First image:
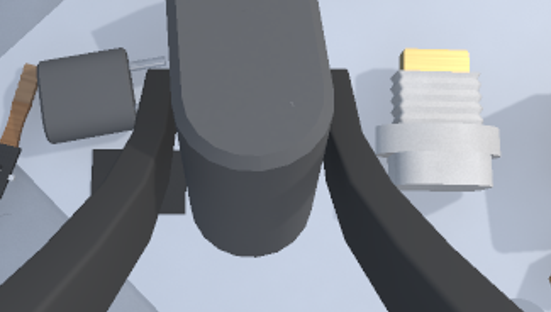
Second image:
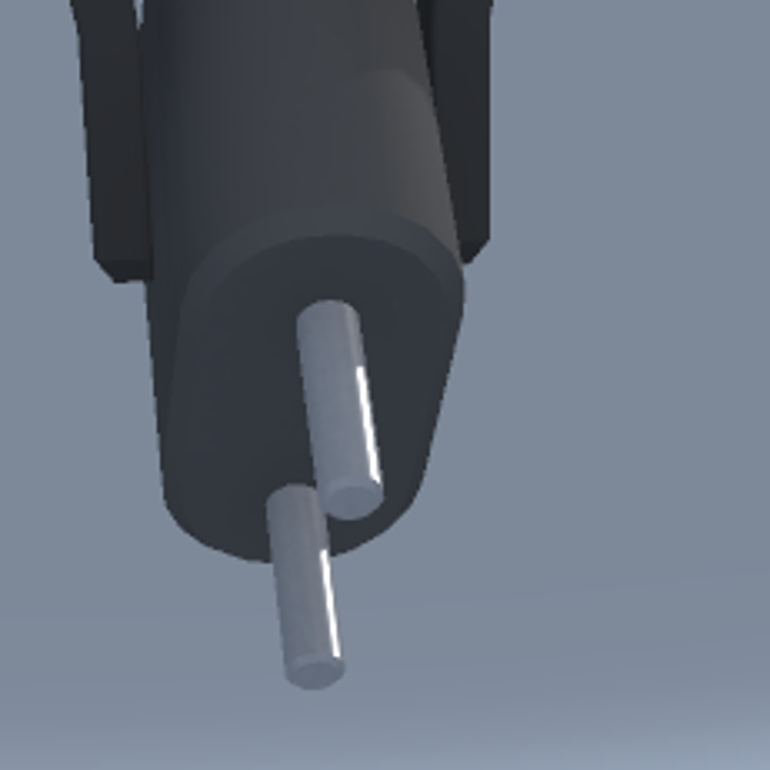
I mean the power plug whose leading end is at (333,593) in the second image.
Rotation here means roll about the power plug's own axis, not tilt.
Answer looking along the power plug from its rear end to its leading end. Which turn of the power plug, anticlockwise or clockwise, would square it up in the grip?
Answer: clockwise
